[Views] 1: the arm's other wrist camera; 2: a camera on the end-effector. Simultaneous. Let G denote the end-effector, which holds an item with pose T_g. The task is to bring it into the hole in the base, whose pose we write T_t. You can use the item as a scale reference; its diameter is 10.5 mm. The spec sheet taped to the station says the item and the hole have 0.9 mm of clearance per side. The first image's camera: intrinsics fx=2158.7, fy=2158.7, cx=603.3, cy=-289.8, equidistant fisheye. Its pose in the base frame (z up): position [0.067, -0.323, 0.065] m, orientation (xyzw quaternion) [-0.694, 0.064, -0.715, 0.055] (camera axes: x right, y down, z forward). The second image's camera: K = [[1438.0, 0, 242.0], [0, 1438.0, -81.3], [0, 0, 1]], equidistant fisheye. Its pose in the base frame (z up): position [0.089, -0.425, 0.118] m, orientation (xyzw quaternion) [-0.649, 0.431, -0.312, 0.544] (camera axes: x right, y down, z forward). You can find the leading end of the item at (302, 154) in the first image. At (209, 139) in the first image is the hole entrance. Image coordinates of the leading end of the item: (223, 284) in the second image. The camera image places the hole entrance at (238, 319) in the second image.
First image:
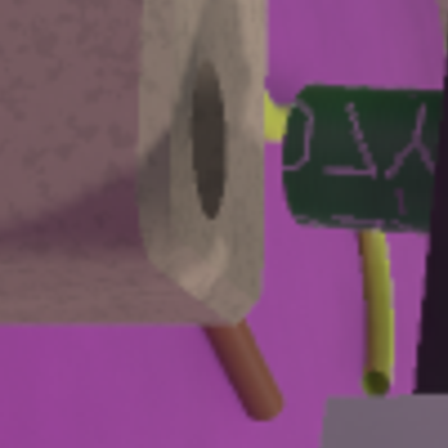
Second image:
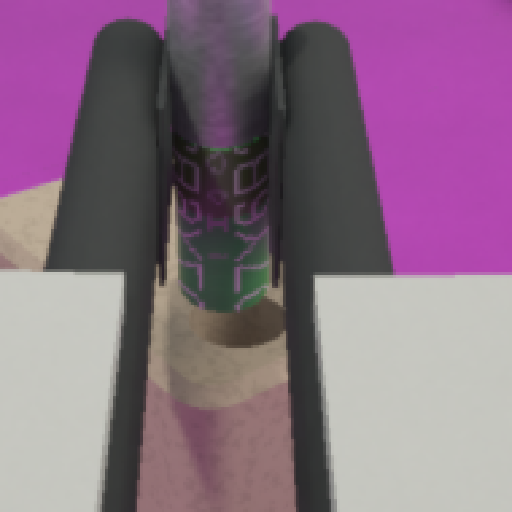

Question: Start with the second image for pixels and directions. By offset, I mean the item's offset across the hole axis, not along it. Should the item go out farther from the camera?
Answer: Yes

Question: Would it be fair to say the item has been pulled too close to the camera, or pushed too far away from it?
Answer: pulled
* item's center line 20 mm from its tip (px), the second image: (221, 146)
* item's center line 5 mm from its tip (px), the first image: (368, 158)
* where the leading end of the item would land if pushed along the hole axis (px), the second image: (223, 339)
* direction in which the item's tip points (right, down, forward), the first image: [-0.98, 0.00, 0.18]

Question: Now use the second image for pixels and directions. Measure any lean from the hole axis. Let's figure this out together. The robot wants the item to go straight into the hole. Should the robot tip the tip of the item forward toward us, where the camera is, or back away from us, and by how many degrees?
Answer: Forward toward us, 9 degrees.
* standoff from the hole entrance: 8 mm

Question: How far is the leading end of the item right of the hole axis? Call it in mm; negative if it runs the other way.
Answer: -2

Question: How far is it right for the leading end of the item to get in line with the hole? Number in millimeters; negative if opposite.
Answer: +2
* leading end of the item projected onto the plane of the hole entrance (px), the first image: (196, 157)

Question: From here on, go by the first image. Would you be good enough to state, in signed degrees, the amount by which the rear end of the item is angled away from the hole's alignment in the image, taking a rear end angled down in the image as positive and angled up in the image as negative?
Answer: +5°
